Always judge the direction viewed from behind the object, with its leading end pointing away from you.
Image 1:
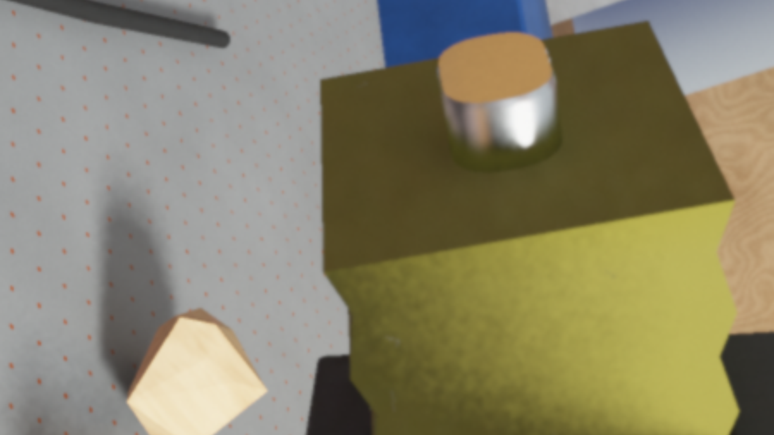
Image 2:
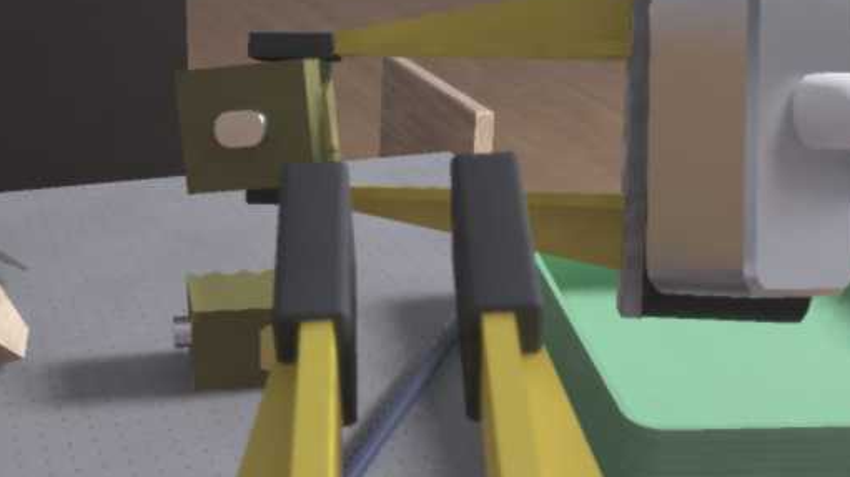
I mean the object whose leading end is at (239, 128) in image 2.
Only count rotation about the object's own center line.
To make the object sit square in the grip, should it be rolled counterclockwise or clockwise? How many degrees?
Counterclockwise, 6°

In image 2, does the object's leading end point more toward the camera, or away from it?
Toward

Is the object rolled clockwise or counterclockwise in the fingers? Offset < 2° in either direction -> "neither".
Clockwise
